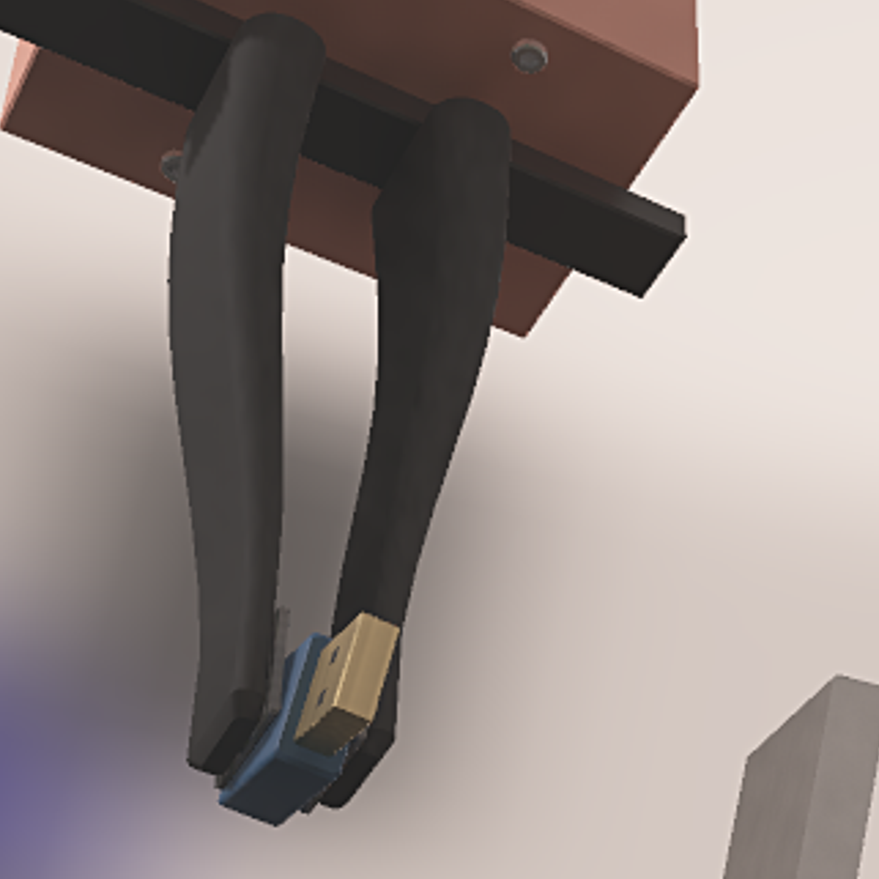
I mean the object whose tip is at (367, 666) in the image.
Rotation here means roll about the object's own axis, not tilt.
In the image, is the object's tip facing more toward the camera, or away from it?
toward
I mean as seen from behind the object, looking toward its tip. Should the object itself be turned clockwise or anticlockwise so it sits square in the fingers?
clockwise
